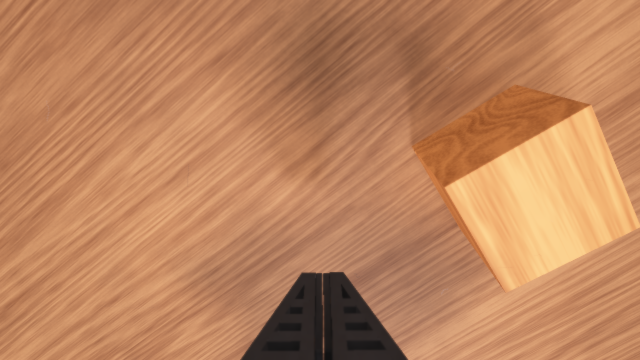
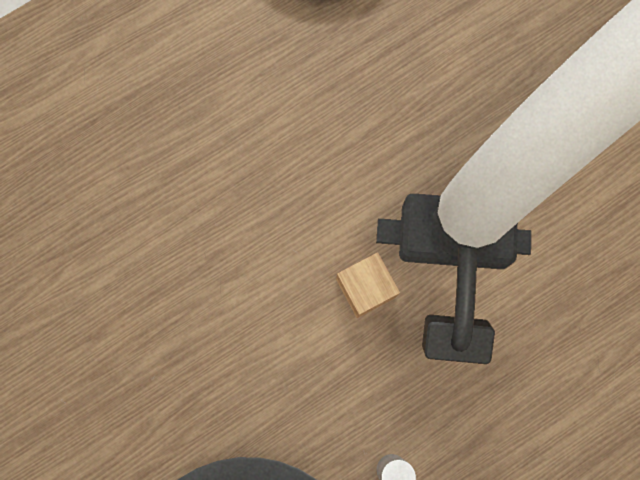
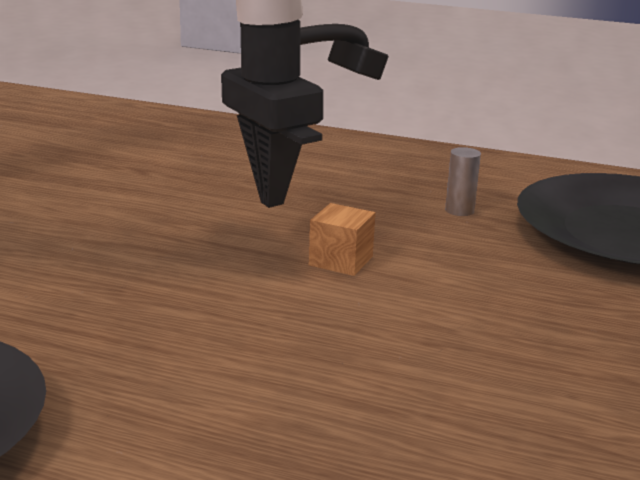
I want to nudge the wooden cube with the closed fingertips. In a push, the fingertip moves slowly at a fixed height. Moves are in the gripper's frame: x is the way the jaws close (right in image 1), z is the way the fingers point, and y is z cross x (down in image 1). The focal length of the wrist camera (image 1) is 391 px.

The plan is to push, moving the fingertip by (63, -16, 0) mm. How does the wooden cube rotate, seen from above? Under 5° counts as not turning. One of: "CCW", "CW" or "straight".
CCW

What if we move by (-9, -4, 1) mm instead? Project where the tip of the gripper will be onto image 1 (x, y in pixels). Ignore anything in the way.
(294, 280)
